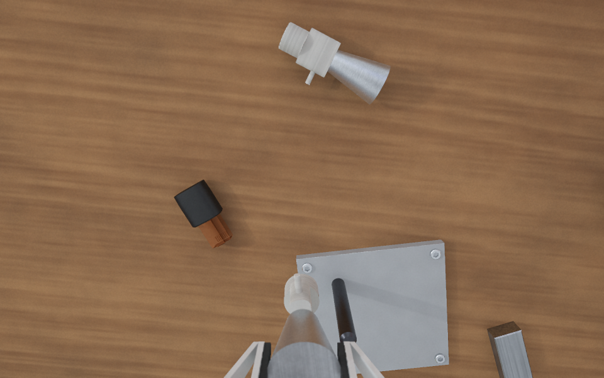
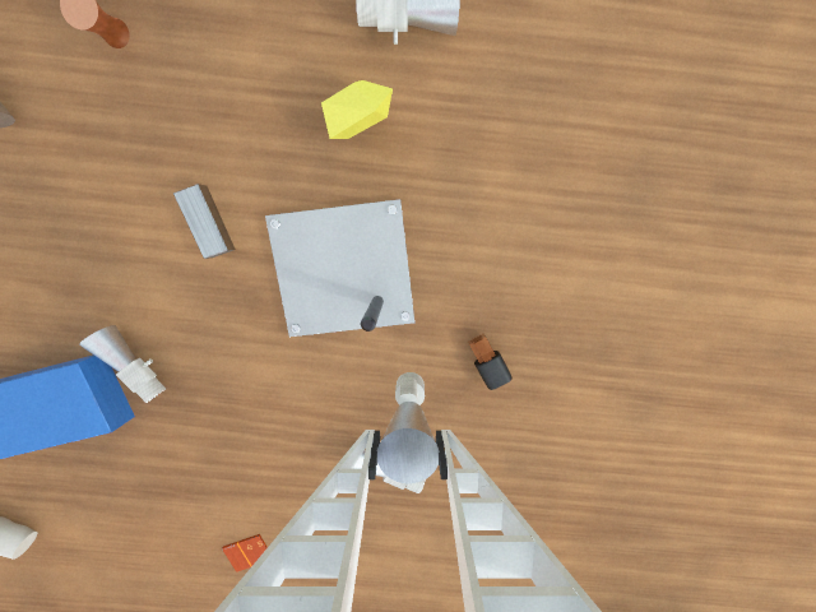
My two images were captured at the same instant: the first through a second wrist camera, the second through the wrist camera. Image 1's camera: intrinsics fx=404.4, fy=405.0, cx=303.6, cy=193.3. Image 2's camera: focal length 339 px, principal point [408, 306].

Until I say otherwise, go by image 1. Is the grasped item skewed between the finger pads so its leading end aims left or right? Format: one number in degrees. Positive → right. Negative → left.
-1.2
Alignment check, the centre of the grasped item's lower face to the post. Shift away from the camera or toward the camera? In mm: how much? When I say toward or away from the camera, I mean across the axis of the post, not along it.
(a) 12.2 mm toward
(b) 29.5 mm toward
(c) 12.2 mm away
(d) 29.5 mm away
d
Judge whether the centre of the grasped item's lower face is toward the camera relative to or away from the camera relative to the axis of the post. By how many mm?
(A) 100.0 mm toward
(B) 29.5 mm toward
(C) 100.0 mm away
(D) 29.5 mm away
B
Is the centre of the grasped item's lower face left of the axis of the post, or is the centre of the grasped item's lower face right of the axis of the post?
Left
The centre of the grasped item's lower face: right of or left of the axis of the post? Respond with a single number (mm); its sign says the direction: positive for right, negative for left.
-17.2
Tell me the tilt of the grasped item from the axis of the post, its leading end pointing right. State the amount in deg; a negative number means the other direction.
-1.2
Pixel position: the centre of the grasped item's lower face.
[301, 289]
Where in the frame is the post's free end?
[348, 341]
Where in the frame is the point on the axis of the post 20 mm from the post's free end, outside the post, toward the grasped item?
[354, 372]
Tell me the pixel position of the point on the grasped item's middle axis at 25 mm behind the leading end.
[302, 322]
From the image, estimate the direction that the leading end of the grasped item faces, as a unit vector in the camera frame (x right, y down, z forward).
[-0.02, -0.23, 0.97]
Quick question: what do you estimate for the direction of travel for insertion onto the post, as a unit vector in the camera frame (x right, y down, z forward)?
[0.00, -0.23, 0.97]
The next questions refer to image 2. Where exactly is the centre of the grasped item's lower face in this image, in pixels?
[410, 384]
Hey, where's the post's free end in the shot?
[367, 324]
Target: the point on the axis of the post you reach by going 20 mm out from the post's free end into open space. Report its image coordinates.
[362, 337]
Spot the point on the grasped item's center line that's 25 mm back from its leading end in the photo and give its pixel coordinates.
[409, 413]
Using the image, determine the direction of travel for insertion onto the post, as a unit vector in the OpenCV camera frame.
[0.00, -0.22, 0.98]
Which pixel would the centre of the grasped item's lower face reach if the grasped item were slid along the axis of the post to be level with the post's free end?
[410, 379]
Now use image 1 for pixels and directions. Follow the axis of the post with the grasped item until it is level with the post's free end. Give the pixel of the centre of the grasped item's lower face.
[301, 281]
